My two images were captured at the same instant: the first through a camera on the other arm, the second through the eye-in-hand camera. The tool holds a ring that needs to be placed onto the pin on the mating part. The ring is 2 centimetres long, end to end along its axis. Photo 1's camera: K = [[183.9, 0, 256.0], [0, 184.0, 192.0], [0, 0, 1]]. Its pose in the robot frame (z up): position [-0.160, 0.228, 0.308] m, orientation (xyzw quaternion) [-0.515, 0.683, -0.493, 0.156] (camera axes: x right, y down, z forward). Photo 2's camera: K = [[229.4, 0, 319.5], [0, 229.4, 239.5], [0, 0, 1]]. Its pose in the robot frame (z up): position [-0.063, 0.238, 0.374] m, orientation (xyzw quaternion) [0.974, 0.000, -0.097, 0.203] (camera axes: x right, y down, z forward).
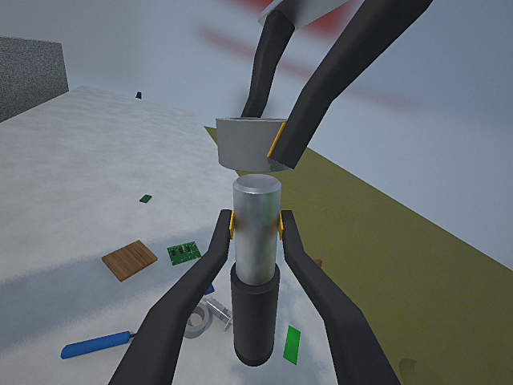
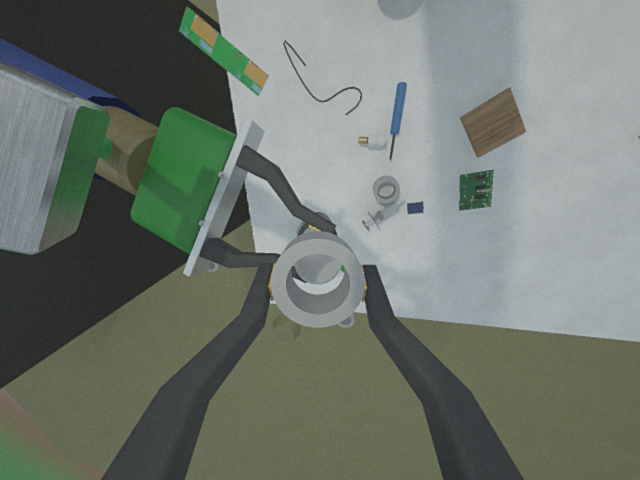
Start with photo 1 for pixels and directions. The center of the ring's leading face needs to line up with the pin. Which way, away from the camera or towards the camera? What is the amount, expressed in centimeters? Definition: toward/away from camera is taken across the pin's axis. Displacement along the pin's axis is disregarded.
away, 0.01 cm
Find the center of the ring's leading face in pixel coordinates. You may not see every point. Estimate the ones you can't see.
(257, 161)
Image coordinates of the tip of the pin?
(257, 180)
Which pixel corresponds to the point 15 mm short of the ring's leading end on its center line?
(258, 129)
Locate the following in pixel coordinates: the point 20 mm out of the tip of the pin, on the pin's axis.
(257, 141)
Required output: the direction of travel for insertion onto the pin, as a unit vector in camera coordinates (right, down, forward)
[-0.02, 0.91, 0.40]
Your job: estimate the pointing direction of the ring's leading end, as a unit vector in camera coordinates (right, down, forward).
[-0.02, 0.91, 0.40]
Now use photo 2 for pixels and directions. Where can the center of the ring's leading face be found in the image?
(317, 269)
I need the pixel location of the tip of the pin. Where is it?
(318, 263)
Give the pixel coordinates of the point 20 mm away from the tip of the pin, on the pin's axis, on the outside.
(318, 276)
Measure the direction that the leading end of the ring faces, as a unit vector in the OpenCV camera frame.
[-0.01, -0.20, 0.98]
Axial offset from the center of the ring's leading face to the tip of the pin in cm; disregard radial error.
1.03 cm
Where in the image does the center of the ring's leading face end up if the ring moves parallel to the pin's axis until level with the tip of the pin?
(317, 263)
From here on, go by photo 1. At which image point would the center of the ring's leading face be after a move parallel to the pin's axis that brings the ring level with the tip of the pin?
(257, 180)
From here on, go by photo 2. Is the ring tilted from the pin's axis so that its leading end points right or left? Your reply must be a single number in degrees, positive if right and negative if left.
0
